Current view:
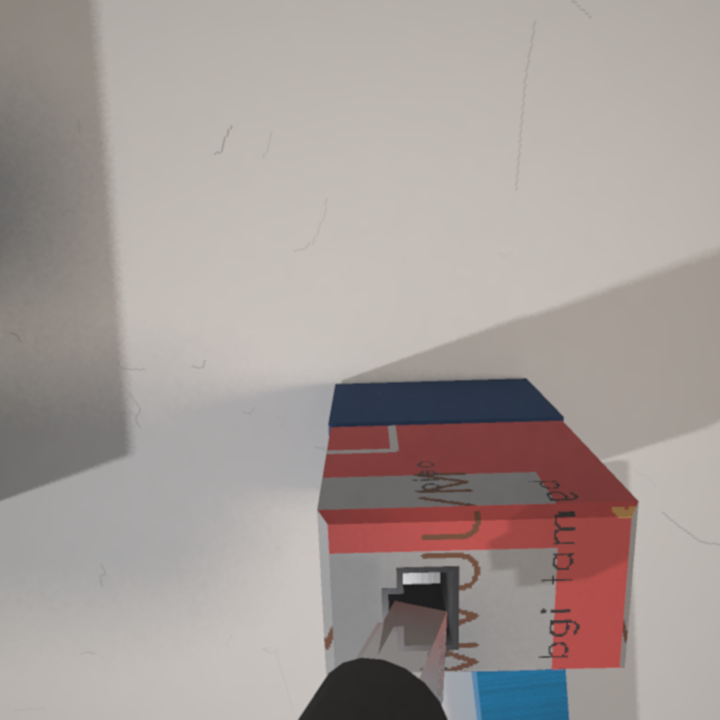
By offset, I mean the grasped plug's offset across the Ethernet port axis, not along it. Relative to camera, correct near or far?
Far

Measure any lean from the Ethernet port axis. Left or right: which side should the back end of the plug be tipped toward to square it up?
Right

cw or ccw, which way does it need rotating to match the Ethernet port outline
ccw

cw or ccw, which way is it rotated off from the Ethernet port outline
cw

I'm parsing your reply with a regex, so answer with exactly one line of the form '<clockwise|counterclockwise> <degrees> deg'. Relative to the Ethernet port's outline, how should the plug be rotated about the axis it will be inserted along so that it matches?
counterclockwise 2 deg

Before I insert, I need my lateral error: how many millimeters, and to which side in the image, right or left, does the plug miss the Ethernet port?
1.9 mm, left

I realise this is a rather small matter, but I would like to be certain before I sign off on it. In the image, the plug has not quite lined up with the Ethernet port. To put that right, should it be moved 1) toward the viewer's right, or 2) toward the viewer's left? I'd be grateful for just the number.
1

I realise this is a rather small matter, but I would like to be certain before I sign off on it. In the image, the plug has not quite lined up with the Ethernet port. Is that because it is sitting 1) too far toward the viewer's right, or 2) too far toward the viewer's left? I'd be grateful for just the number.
2

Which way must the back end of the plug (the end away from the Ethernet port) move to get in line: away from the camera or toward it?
Away from the camera
